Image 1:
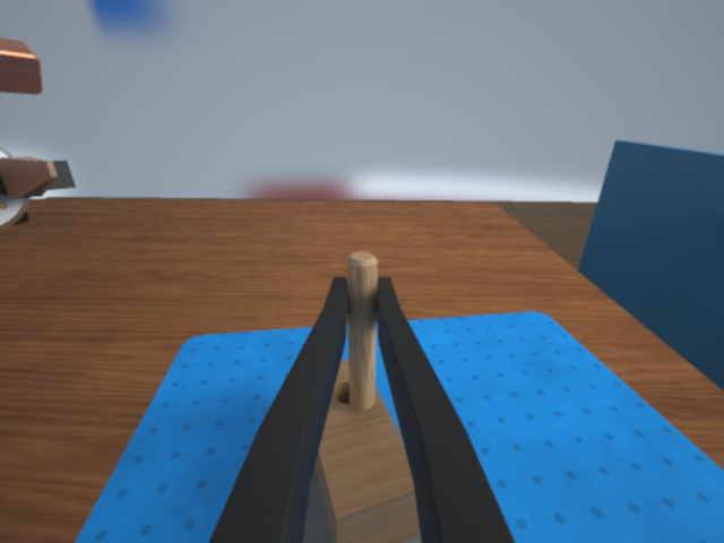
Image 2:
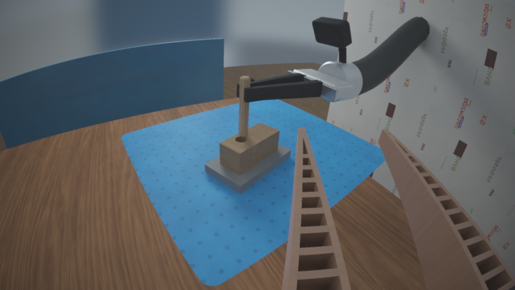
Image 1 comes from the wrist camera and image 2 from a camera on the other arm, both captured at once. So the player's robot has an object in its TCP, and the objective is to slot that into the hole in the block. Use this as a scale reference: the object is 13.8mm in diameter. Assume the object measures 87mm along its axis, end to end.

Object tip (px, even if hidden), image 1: (362, 403)
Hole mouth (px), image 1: (348, 392)
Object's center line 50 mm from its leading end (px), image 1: (362, 326)
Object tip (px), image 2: (243, 135)
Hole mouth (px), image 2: (241, 139)
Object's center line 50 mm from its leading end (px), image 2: (244, 103)
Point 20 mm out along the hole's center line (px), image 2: (241, 126)
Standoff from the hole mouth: 0 mm
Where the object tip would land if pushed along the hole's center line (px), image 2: (243, 135)
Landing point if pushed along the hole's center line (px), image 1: (362, 403)
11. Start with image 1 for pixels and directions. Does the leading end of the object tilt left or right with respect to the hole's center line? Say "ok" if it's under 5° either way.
ok
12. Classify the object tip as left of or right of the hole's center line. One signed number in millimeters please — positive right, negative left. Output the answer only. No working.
8
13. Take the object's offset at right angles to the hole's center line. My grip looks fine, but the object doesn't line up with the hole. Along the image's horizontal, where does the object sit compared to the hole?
To the right of it.
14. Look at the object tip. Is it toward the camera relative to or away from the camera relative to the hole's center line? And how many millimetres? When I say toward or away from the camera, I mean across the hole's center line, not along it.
Toward, 8 mm
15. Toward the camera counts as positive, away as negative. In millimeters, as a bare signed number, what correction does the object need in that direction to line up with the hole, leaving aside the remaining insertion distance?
-8
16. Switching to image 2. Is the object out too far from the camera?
Yes
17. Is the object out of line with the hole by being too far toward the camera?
No
